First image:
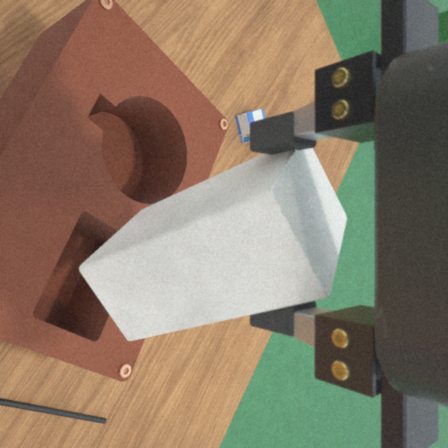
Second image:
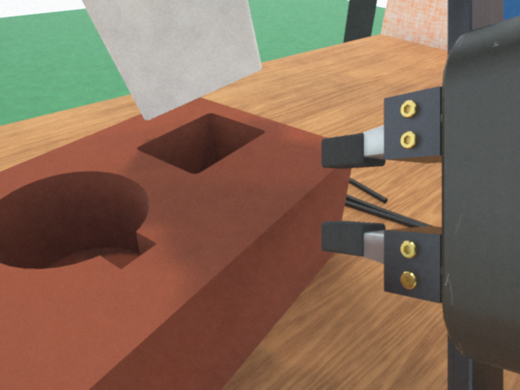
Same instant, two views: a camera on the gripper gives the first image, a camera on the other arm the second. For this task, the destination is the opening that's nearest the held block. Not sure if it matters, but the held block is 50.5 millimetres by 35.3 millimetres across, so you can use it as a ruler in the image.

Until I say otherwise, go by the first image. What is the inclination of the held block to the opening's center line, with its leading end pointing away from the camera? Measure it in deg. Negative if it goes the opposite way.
-7

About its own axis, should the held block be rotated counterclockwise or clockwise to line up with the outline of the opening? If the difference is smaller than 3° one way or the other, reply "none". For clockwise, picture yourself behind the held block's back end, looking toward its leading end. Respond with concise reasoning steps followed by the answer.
Across its leading end, its midline runs from (114, 234) to (158, 303)
Matched to the opening, that would run from (105, 251) to (165, 286)
So it's rolled about 31° clockwise
Answer: Counterclockwise

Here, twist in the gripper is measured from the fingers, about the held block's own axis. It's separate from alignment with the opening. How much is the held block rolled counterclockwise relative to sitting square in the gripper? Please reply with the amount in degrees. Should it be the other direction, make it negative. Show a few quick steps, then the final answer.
Across its leading end, its midline runs from (114, 234) to (158, 303)
Square in the fingers, that would run from (127, 229) to (146, 311)
So it's rolled about 29° counterclockwise
Answer: 29

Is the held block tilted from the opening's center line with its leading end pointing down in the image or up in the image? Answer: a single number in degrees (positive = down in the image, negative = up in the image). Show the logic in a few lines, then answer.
Leading end at (136, 269)
50 mm back along its center line: (237, 234)
If it were straight, that would be at (227, 282)
The difference has a component of 50.4 px up in the image
At about 2.93 px/mm, that's 50.4 / 2.93 = 17.2 mm
Its back end leans asin(17.2 / 50) = 20° that way, so its leading end points down in the image
Answer: 20

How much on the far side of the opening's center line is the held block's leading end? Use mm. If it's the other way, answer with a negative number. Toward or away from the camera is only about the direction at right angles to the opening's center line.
1.1

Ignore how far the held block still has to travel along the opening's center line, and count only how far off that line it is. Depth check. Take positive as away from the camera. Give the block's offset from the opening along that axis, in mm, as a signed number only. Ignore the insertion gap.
+1.1

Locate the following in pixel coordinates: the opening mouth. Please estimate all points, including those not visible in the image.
(90, 277)

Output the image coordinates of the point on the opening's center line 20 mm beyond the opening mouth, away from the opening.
(114, 281)

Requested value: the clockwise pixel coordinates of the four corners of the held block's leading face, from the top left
(77, 268), (143, 207), (182, 270), (129, 343)

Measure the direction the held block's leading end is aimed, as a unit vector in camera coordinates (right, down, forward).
[-0.76, 0.31, 0.57]

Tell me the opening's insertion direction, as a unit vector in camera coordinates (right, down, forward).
[-0.68, 0.00, 0.74]

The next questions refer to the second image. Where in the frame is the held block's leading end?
(191, 73)

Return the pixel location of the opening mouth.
(204, 139)

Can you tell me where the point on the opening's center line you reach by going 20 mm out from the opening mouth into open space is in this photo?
(202, 99)

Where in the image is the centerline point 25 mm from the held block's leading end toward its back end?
(170, 16)

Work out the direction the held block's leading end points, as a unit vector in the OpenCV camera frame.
[0.19, 0.61, 0.77]

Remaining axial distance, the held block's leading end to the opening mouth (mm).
33.4 mm

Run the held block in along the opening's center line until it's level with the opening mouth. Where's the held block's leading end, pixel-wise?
(195, 145)

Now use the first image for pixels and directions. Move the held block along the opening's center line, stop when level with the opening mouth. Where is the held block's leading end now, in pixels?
(94, 263)

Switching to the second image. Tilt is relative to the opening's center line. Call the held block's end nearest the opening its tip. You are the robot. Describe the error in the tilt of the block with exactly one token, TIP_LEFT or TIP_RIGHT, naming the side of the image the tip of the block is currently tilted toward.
TIP_RIGHT
